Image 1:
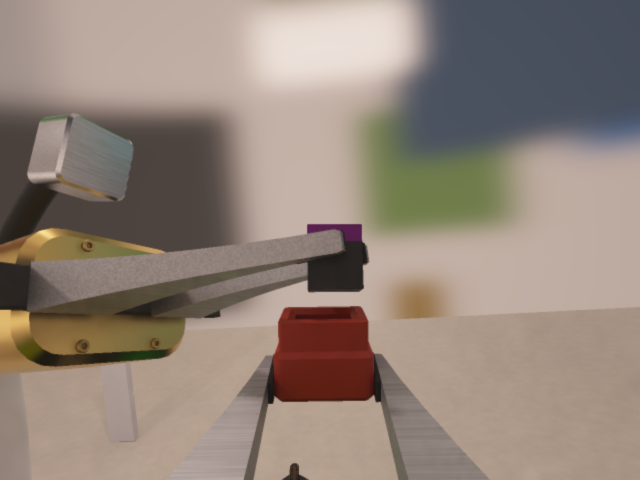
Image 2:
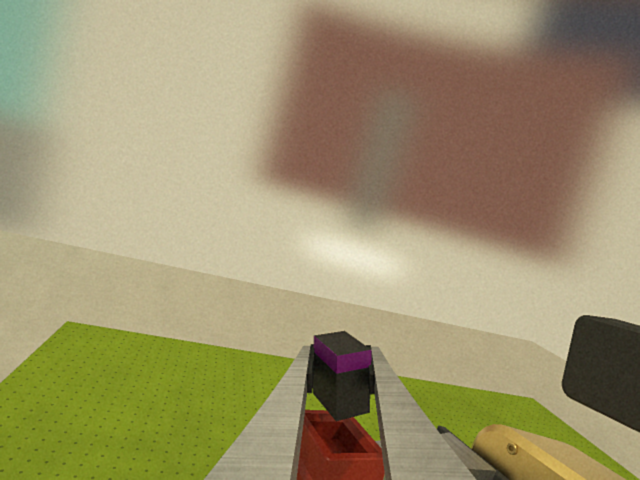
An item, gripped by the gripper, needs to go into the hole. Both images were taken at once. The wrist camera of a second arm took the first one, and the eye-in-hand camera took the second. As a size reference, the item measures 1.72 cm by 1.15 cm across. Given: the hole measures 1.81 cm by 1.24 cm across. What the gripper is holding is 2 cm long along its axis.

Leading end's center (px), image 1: [334, 290]
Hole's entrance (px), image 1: [323, 313]
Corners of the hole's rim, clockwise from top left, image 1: [295, 309], [349, 308], [352, 317], [293, 318]
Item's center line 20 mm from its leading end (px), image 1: [333, 229]
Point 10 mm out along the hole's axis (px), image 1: [322, 282]
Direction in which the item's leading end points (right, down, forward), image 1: [0.01, 0.98, -0.20]
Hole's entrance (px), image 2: [339, 431]
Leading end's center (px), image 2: [340, 403]
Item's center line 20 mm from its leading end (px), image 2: [341, 343]
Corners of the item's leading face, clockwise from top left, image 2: [313, 394], [343, 387], [369, 413], [335, 421]
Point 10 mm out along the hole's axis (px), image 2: [347, 401]
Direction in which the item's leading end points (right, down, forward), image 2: [-0.01, 0.99, 0.13]
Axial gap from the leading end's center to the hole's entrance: 7 mm
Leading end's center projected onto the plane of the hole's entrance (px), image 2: [334, 425]
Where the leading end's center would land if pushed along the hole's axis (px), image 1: [335, 313]

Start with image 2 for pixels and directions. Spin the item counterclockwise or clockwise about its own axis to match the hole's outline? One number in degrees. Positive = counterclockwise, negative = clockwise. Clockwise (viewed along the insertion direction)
-1

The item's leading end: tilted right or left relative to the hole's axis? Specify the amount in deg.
Right, 12 deg

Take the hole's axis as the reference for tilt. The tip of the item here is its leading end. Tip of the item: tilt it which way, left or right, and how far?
12° to the left

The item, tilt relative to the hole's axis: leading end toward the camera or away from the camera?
Away

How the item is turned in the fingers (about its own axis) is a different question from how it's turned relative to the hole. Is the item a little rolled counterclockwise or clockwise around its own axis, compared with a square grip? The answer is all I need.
Counterclockwise

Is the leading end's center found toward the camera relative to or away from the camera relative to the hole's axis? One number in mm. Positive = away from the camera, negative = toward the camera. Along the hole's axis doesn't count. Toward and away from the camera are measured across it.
3

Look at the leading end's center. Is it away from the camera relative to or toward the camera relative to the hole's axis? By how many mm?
Away, 3 mm

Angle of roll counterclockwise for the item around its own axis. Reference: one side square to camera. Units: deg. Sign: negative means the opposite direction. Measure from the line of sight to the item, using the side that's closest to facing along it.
27

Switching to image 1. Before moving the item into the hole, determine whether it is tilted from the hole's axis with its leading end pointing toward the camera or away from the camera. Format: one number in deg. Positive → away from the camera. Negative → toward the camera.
-14

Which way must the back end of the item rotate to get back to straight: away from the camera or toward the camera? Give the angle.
Toward the camera, 14°
